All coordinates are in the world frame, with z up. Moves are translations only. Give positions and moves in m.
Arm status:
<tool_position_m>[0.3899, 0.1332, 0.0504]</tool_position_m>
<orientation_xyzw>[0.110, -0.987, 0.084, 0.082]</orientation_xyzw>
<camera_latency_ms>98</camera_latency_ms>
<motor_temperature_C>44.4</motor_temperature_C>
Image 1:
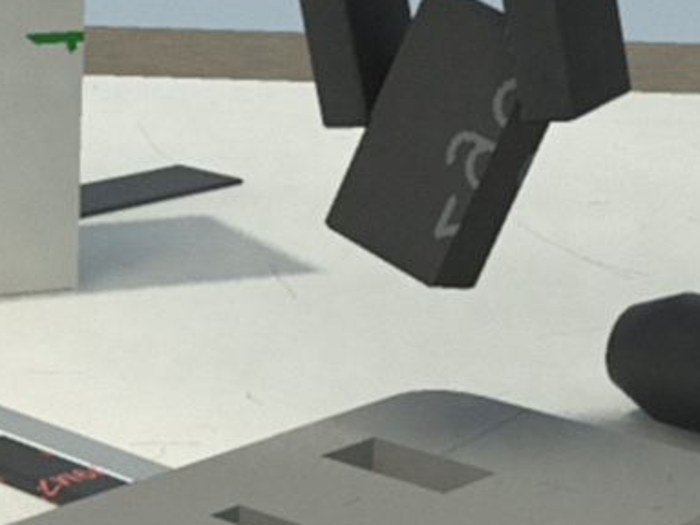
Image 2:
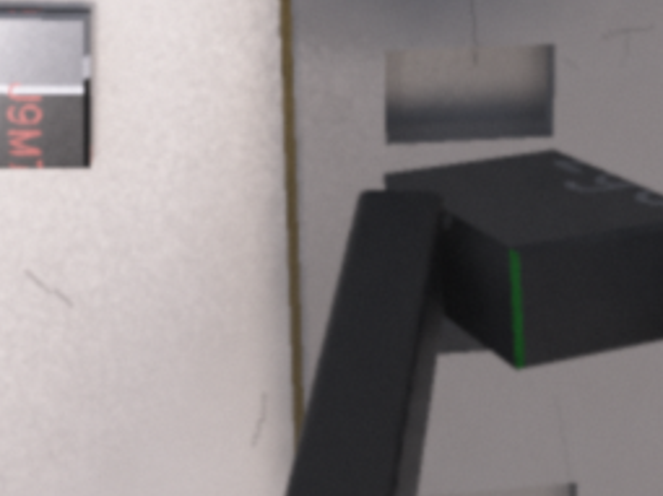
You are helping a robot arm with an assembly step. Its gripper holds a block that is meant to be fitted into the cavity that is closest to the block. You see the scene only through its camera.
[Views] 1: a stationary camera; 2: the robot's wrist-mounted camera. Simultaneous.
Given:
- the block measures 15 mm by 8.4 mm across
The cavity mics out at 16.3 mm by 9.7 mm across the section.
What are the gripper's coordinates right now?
[0.3899, 0.1332, 0.0504]
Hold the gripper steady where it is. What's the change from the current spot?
[0.0000, 0.0000, 0.0000]
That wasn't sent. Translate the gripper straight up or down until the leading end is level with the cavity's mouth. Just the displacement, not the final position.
[0.0000, 0.0000, -0.0225]
